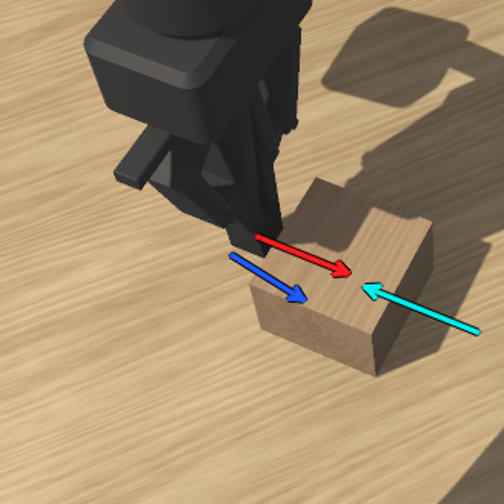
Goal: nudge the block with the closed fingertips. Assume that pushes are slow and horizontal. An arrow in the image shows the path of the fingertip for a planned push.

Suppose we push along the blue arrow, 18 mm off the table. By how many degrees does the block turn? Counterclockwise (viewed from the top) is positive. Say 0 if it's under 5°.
17
